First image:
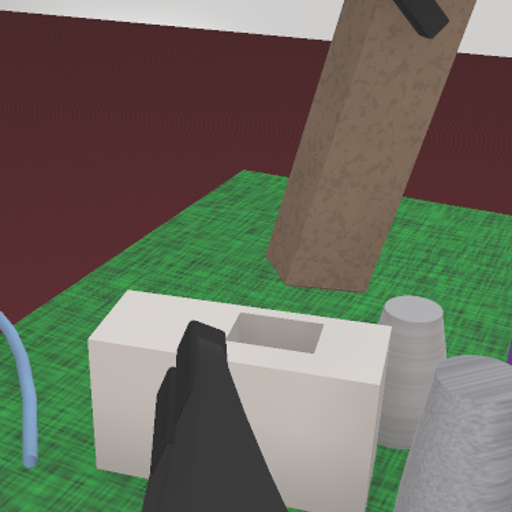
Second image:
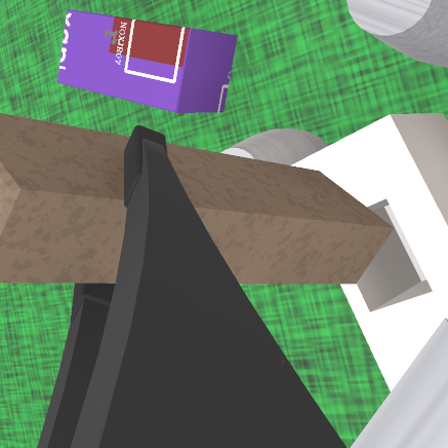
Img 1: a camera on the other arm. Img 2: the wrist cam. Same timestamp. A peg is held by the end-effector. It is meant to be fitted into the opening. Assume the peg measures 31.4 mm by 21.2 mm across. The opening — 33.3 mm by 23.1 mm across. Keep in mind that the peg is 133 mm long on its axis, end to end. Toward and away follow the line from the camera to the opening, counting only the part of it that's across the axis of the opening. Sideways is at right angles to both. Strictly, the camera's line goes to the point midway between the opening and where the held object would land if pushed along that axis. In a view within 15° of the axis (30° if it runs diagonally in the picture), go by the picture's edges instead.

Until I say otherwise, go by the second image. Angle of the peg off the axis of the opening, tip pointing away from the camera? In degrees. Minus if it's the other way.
-5

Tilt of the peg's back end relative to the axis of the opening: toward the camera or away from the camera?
away

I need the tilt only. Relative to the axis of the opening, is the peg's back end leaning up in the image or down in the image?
up

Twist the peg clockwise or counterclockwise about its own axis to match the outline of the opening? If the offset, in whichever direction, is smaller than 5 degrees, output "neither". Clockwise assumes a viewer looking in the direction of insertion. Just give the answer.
clockwise

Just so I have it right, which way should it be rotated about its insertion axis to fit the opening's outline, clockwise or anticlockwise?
Clockwise
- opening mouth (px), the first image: [275, 332]
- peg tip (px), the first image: [313, 276]
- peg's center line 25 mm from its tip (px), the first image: [335, 212]
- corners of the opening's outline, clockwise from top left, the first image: [240, 312], [324, 324], [314, 353], [225, 340]
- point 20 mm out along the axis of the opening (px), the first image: [277, 285]
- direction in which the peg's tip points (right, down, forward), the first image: [-0.23, 0.86, 0.46]
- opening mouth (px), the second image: [378, 256]
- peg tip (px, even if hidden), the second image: [339, 225]
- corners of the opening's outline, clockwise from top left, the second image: [328, 224], [386, 198], [432, 291], [370, 312]
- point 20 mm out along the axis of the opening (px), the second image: [355, 266]
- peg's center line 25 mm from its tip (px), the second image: [291, 221]
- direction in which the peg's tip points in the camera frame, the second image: [0.77, 0.12, 0.63]
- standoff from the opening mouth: 27.2 mm
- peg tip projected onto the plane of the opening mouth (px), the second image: [370, 215]
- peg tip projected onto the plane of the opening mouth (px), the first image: [308, 342]
